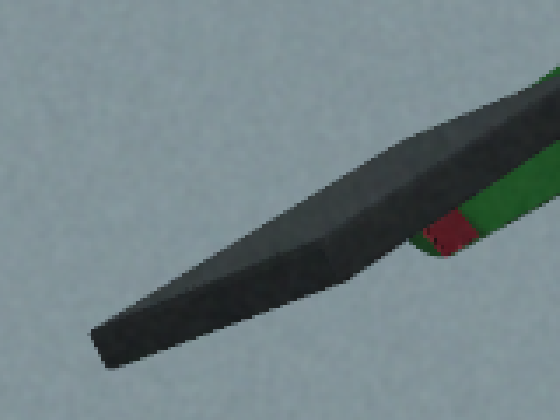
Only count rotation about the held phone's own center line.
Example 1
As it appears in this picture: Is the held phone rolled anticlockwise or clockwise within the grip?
Clockwise
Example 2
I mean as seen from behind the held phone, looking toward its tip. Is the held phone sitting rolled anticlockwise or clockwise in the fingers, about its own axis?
Anticlockwise
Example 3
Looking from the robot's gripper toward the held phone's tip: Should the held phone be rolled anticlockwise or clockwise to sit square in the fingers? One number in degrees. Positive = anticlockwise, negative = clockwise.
-17
